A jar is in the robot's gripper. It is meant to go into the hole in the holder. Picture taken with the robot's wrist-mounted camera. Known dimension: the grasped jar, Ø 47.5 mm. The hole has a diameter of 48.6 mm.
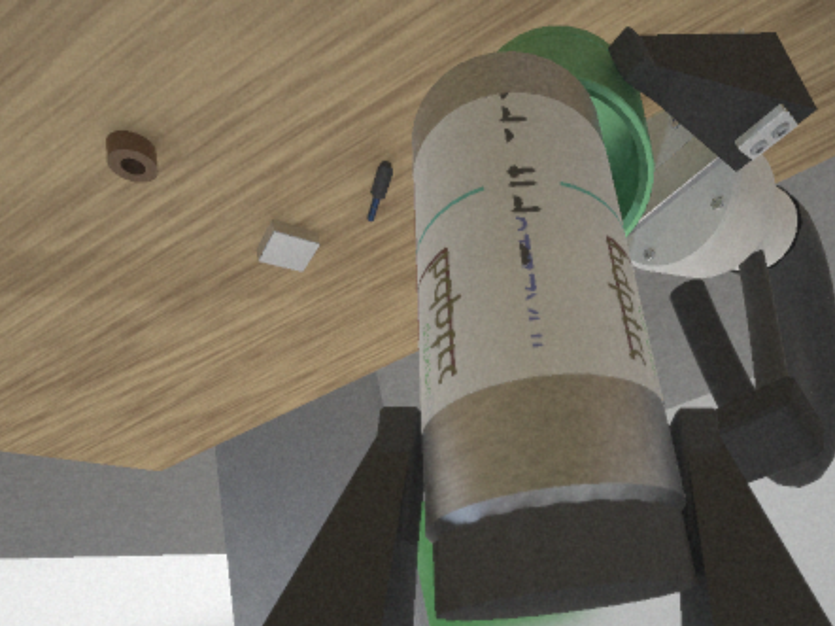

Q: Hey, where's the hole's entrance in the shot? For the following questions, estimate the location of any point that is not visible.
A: [556, 186]
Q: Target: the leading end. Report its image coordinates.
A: [507, 145]
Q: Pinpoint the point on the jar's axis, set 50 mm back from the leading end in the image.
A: [527, 306]
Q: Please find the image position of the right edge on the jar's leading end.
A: [590, 143]
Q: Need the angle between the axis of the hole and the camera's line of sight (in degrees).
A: 29°
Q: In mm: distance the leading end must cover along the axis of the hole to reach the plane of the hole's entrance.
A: 9.2 mm
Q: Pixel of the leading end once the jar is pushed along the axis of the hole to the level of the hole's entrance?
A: [508, 128]
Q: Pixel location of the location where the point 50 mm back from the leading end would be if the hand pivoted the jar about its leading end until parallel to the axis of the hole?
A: [494, 269]
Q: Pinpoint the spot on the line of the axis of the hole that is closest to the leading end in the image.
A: [556, 203]
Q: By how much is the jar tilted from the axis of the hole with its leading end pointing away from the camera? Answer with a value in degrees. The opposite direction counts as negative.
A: -12
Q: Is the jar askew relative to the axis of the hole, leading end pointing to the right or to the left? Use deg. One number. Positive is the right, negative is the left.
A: -8
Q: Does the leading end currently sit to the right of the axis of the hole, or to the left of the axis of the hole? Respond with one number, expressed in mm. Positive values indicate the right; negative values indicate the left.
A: -13.8
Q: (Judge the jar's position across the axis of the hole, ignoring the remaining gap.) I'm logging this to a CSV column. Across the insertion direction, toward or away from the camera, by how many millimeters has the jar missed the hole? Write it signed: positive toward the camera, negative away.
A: 14.9
